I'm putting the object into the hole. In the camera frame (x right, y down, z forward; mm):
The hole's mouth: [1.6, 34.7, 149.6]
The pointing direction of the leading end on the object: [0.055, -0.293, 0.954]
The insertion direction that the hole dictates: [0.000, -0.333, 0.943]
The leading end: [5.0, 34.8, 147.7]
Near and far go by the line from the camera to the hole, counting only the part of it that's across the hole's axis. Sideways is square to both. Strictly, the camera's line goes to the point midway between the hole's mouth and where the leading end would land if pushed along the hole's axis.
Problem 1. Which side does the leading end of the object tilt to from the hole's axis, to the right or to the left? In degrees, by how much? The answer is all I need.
3° right

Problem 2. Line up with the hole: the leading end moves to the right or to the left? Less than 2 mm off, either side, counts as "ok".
Left

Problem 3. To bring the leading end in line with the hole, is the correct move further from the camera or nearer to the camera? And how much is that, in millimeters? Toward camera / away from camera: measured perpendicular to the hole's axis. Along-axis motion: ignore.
0.4 mm further

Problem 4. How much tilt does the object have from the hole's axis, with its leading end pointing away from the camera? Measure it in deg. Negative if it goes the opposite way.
3
